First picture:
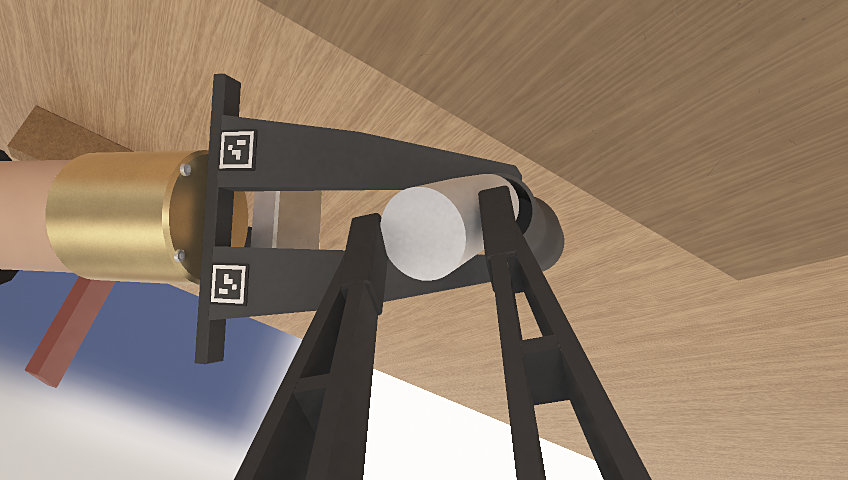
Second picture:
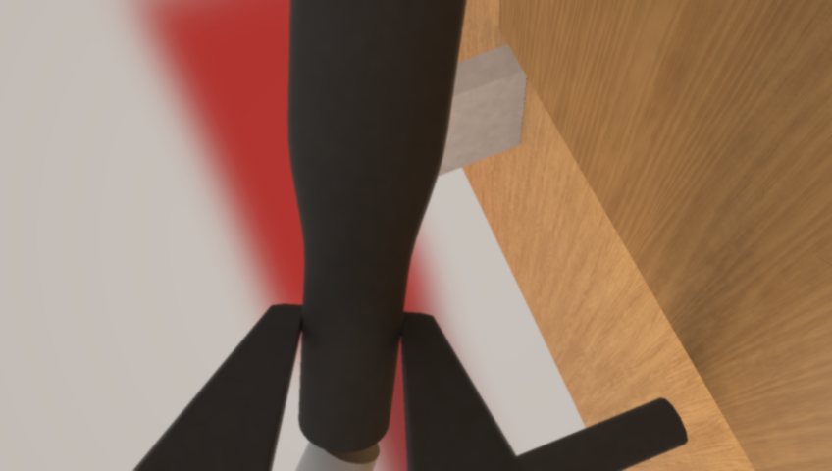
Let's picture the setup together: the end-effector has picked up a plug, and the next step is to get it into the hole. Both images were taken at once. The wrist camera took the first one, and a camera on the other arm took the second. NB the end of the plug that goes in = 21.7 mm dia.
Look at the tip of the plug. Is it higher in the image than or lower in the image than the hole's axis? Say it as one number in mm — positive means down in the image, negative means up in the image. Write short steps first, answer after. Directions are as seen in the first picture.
Leading end at (489, 204), hole at (497, 211)
Gap along the axis ≈ 6.6 mm
Pushed straight in, it lands at (492, 207)
Its miss has a component of 4.2 px up in the image
Scale that way ≈ 3.16 px/mm
Offset = 4.2 / 3.16 = 1.3 mm
So: -1.3
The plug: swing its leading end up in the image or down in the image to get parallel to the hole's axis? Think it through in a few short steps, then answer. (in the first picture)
Leading end at (489, 204)
30 mm back along its center line: (448, 222)
If it were straight, that would be at (471, 190)
The difference has a component of 30.8 px down in the image
At about 3.82 px/mm, that's 30.8 / 3.82 = 8.1 mm
Its back end leans asin(8.1 / 30) = 16° that way, so its leading end points up in the image
So: down
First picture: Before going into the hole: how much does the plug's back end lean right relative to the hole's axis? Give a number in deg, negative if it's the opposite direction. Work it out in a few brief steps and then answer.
Leading end at (489, 204)
30 mm back along its center line: (448, 222)
If it were straight, that would be at (471, 190)
The difference has a component of 24.8 px left
At about 3.78 px/mm, that's 24.8 / 3.78 = 6.6 mm
Its back end leans asin(6.6 / 30) = 13° that way, so its leading end points right
So: -13
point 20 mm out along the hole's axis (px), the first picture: (487, 203)
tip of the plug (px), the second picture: (347, 440)
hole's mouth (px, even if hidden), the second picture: (344, 418)
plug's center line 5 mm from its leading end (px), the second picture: (341, 455)
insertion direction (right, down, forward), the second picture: [0.11, -0.89, -0.43]
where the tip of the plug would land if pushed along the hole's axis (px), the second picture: (348, 422)
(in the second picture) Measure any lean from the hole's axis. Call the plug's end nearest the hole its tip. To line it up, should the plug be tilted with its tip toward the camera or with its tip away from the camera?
Tilt it 13° with its tip toward the camera.
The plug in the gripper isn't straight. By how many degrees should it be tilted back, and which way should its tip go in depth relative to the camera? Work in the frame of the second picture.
13°, tip toward the camera
